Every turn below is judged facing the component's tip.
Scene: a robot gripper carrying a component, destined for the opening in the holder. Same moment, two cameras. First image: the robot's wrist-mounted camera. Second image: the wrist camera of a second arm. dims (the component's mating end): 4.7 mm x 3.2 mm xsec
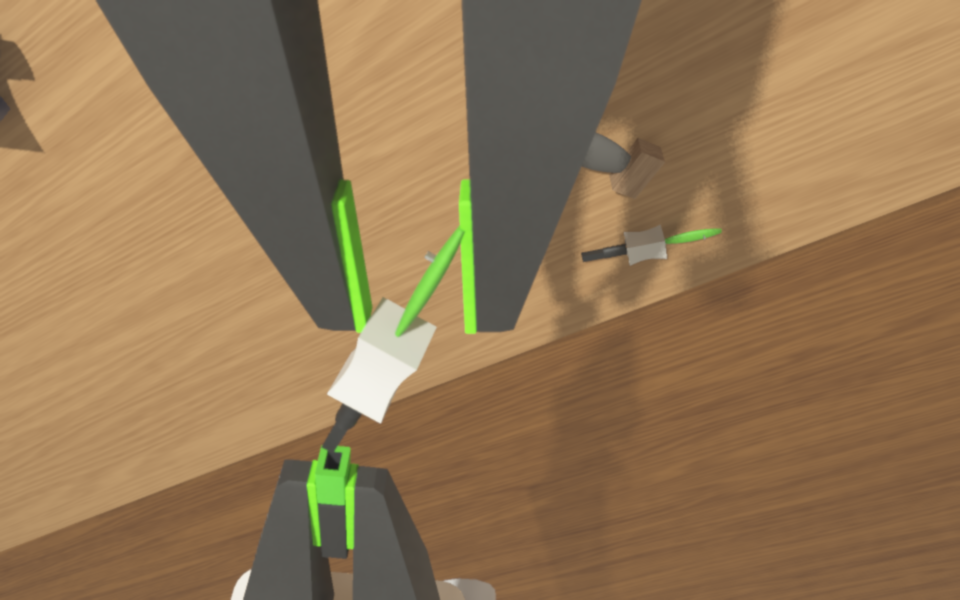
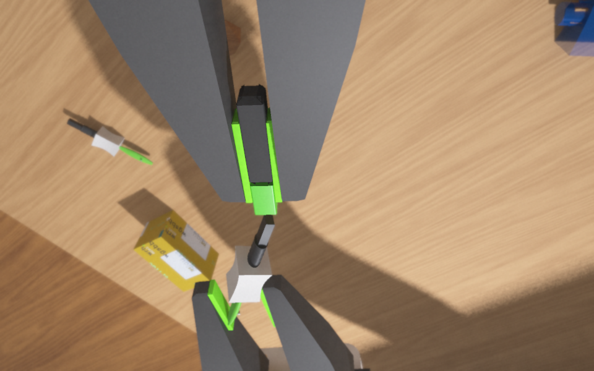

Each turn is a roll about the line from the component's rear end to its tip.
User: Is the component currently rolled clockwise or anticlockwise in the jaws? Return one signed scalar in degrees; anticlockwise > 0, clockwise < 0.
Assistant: 14
